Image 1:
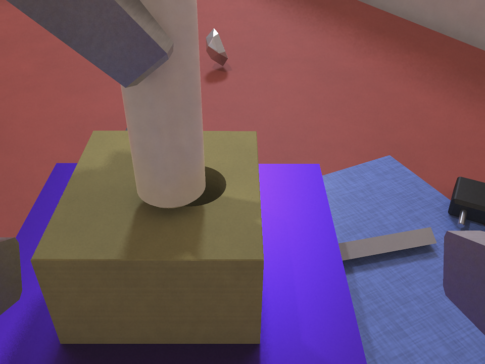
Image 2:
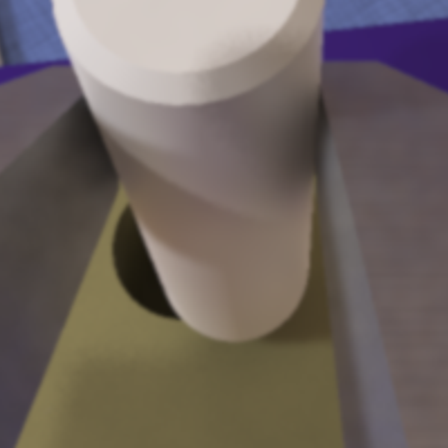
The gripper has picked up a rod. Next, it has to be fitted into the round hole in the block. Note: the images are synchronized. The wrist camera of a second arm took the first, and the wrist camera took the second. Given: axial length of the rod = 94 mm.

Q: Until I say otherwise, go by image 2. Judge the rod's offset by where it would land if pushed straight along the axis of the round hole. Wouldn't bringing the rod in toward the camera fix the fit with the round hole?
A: No
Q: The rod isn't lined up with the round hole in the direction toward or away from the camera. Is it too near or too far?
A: Too near
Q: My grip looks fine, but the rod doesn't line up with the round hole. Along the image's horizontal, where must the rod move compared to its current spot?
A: To the left of it.
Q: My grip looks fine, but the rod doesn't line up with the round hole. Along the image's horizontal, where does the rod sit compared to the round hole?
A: To the right of it.
